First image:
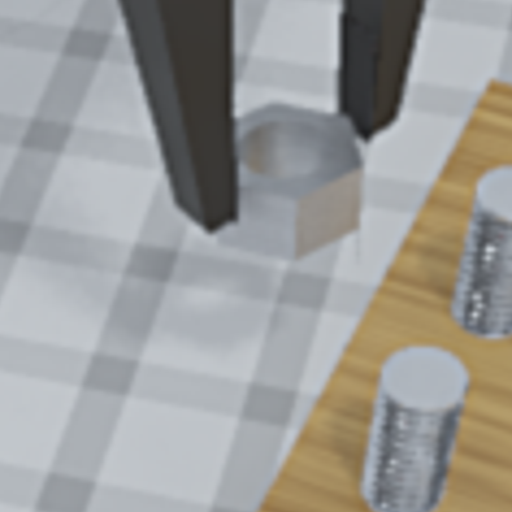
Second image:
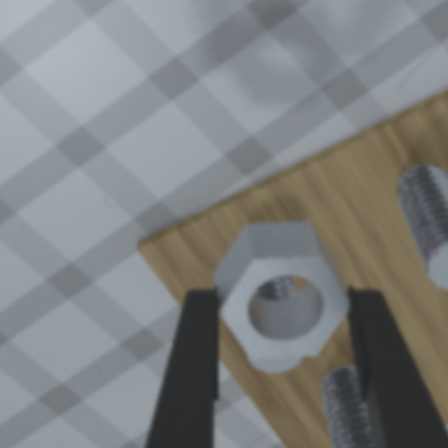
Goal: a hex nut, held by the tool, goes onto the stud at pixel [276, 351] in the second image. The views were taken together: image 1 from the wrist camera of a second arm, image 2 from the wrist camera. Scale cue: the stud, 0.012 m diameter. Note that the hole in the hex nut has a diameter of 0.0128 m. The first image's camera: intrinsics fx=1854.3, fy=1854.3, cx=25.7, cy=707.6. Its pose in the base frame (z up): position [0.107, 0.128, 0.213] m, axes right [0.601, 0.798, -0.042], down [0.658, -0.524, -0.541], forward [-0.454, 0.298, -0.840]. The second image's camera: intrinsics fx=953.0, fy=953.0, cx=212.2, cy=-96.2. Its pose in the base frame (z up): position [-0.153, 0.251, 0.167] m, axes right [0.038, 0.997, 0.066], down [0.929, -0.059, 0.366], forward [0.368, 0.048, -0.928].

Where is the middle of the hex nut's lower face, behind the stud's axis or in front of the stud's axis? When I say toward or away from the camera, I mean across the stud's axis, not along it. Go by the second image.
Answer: in front
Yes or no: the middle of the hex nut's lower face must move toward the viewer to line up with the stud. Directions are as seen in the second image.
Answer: no
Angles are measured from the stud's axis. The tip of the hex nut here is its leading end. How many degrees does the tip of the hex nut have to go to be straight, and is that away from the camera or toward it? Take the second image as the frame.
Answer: 6.1°, toward the camera
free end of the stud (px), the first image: x=424, y=376
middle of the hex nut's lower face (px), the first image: x=282, y=212
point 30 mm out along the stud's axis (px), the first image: x=459, y=203
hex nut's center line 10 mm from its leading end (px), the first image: x=284, y=150
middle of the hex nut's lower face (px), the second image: x=276, y=269
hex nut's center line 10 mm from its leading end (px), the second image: x=285, y=307
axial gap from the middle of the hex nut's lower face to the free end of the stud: 8.9 mm
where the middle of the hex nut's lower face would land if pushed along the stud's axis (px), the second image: x=270, y=234
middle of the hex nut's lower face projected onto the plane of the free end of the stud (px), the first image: x=278, y=261
